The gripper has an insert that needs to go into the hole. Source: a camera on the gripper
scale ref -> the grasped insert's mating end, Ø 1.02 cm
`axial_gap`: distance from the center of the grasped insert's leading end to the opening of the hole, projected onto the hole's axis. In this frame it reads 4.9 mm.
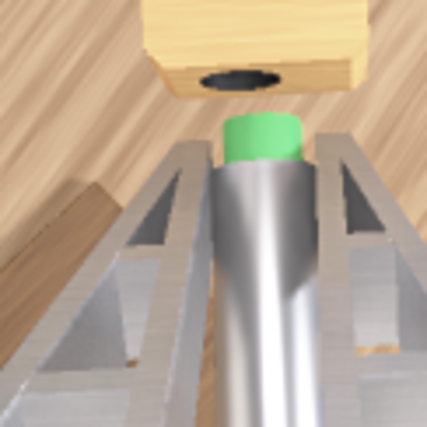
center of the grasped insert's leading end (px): [261, 121]
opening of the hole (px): [240, 81]
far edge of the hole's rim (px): [241, 91]
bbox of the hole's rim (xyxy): [199, 69, 282, 91]
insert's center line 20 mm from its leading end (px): [268, 278]
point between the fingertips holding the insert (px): [265, 173]
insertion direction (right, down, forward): [-0.06, -0.97, 0.22]
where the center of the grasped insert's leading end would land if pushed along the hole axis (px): [260, 84]
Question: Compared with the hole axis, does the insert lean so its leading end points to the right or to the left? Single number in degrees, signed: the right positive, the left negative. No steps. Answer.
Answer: 0
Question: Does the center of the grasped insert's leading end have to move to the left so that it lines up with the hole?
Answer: yes
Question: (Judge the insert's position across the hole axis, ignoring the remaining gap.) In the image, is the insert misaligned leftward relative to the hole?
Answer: No
